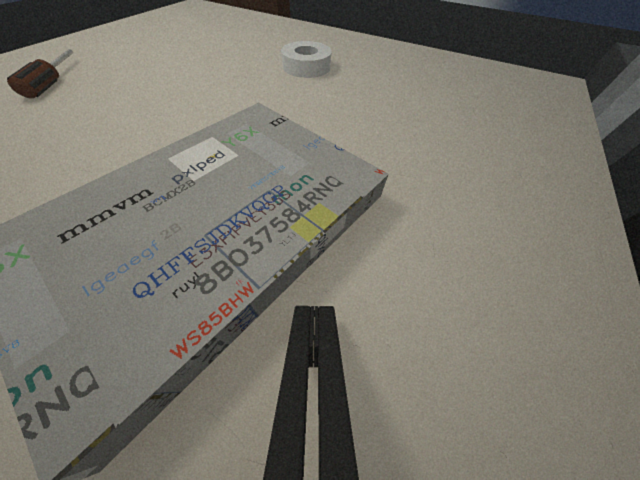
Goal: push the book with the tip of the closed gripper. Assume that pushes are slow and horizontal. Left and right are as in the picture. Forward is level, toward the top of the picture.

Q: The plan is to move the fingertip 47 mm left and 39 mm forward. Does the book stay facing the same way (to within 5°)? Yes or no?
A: Yes

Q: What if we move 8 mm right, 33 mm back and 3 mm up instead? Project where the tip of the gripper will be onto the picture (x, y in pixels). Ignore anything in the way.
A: [330, 383]
